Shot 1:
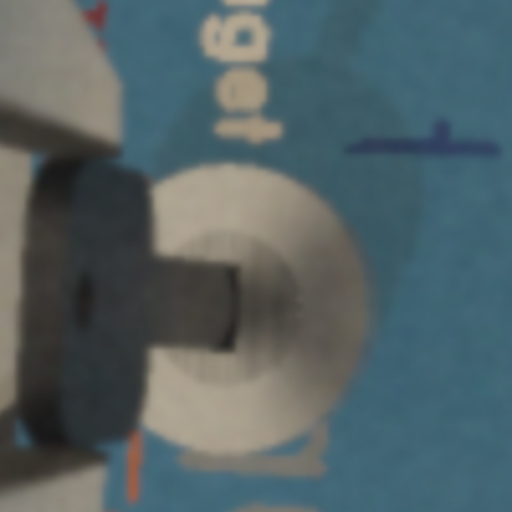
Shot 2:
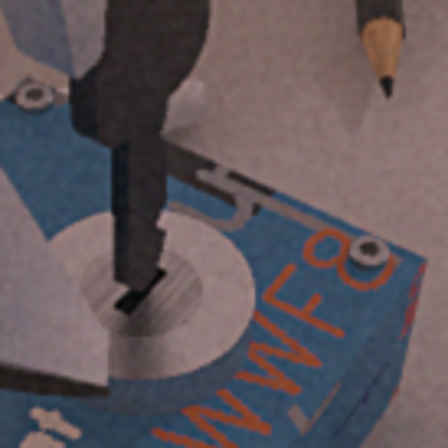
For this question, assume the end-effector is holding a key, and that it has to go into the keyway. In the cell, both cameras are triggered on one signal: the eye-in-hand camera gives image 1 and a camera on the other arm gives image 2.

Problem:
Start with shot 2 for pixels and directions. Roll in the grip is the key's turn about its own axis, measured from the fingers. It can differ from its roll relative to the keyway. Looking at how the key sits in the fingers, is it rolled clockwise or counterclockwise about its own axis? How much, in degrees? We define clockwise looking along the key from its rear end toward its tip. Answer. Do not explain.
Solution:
0 degrees
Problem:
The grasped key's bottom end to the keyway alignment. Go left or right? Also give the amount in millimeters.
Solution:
0.0 mm
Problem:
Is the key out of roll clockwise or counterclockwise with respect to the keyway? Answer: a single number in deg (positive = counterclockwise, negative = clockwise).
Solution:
0
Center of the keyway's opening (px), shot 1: (225, 308)
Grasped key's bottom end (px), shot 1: (221, 307)
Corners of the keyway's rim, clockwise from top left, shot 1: (214, 261), (239, 262), (236, 354), (210, 353)
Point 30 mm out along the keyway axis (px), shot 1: (119, 303)
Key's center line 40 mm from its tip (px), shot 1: (65, 301)
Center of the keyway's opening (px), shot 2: (140, 289)
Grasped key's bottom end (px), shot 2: (140, 281)
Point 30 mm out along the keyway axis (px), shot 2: (142, 78)
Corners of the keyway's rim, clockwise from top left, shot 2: (151, 263), (169, 272), (129, 317), (111, 307)
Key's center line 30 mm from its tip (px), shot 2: (142, 66)
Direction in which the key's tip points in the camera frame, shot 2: [-0.03, 0.65, 0.76]
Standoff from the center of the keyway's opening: 1.4 mm
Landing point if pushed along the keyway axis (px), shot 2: (140, 289)
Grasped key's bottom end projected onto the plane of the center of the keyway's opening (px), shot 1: (225, 308)
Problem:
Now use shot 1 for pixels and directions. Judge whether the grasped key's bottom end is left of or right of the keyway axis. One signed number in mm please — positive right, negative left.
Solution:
0.0
